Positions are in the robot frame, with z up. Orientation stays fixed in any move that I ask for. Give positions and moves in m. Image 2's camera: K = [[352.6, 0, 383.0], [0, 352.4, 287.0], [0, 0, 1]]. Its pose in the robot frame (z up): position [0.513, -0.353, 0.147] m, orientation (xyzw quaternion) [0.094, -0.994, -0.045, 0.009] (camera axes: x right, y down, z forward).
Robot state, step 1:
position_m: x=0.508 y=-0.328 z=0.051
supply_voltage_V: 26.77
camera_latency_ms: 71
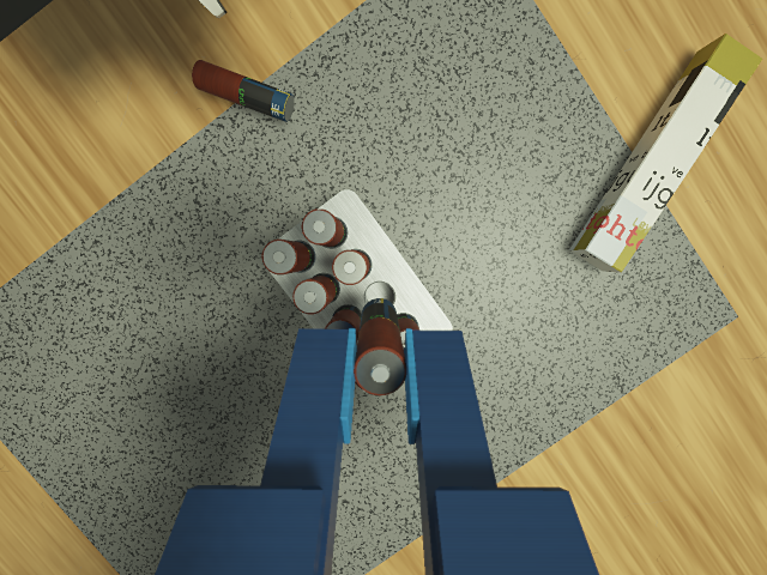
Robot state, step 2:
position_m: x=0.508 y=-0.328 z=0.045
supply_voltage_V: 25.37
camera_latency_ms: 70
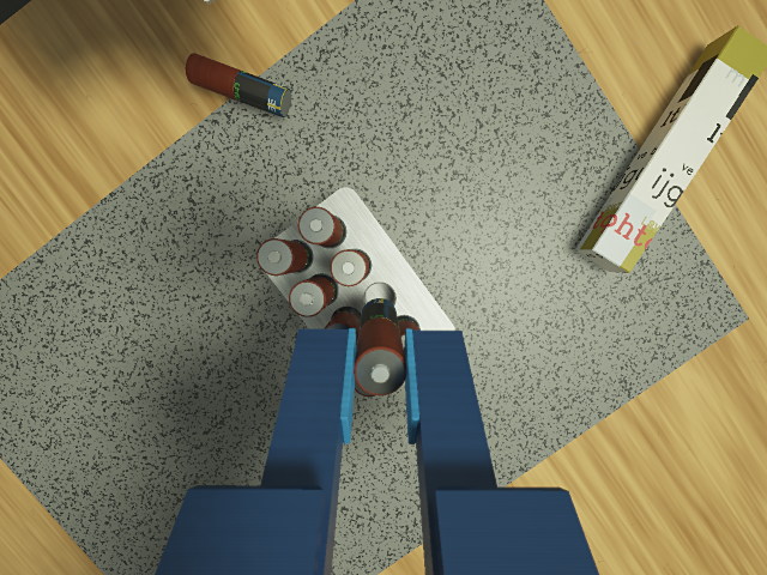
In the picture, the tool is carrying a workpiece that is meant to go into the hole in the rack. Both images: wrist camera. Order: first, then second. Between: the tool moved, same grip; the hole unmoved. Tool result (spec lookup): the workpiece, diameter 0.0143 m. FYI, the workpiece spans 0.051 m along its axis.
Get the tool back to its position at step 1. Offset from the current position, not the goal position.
x=0.000 y=0.000 z=0.006
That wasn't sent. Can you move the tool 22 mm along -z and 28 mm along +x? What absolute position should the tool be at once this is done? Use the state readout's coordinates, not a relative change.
x=0.536 y=-0.328 z=0.023
